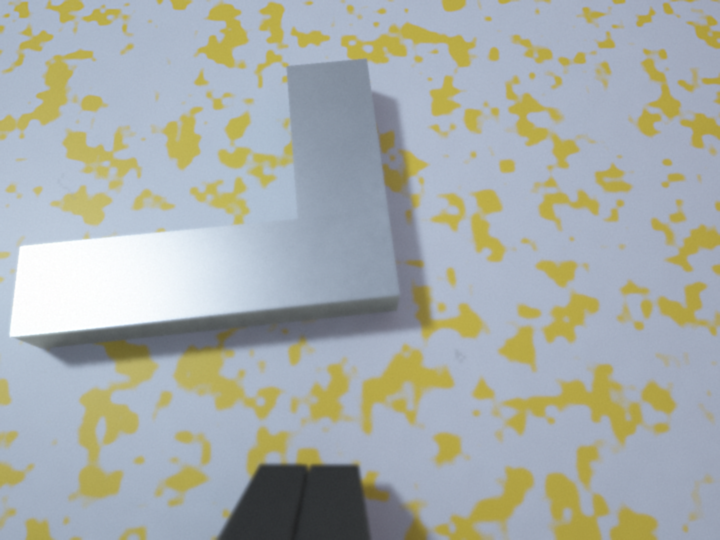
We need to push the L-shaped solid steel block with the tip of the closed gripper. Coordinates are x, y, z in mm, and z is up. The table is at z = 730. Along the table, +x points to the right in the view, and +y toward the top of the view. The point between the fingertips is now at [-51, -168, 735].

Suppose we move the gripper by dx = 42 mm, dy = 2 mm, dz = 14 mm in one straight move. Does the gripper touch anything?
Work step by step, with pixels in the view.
Path of the gripper's tip: [309, 504] to [574, 492]
Height above the table: 5 mm to 19 mm
Nothing is in the way.
Answer: No
